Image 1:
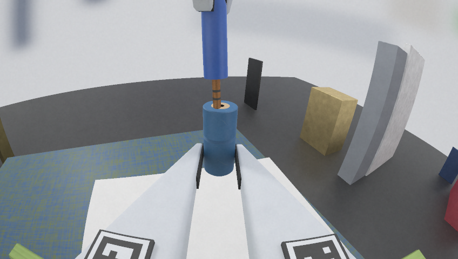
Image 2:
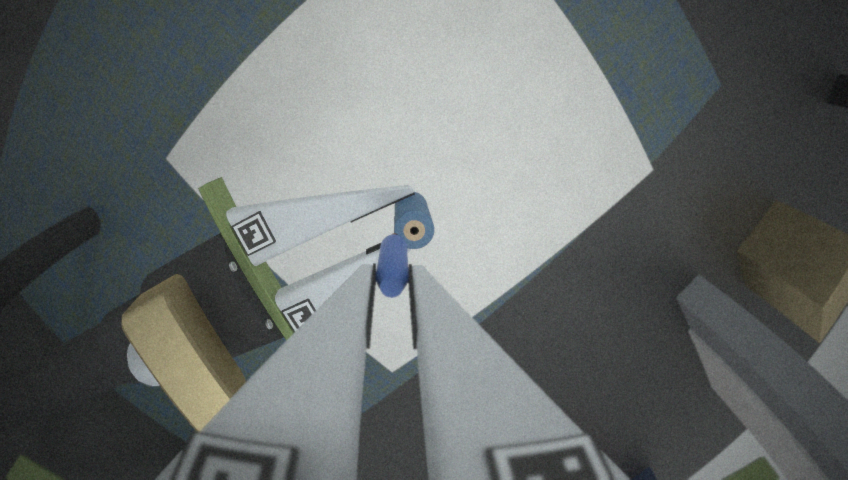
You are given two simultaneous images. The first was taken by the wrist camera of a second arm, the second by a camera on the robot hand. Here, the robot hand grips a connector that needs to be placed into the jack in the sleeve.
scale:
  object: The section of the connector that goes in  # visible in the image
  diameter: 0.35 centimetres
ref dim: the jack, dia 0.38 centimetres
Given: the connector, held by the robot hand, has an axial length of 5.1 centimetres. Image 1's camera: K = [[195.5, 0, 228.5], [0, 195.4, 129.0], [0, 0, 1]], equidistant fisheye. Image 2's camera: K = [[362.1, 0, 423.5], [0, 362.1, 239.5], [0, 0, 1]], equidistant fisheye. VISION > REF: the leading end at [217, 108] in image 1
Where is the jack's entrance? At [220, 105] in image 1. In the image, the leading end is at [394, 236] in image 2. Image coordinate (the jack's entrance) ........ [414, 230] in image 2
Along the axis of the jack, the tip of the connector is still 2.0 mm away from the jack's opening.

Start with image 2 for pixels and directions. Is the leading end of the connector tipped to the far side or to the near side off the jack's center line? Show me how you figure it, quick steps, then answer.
If it were straight, the connector would be seen about 20° from end-on
It's seen about 16° from end-on
Its tail end leans 20 - 16 = 4° to the near side, so its leading end points to the far side
=> Far side
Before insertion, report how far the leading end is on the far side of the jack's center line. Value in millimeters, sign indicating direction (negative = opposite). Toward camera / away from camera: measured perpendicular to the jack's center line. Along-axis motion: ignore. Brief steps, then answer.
Image 2: leading end at [394, 236], jack at [414, 230]
Image 1: leading end at [217, 108], jack at [220, 105]
Let g be the gap along the axis, d the offset away from image 2's camera, and s the offset to the right in image 2
s ≈ -8.5 mm
In image 2 it looks 1.3 mm out along the axis: 0.33 g + 0.94 d + 0.08 s = 1.3
In image 1 it looks -1.1 mm out along the axis: 0.94 g - 0.11 d + 0.33 s = -1.1
Solving: g = 2.0 mm, d = 1.4 mm
=> 1.4
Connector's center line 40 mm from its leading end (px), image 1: [214, 15]
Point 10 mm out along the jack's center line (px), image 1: [221, 85]
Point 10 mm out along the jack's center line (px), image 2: [415, 238]
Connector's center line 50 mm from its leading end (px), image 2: [391, 286]
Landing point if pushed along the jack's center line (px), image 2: [394, 235]
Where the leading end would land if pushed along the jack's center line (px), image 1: [217, 112]
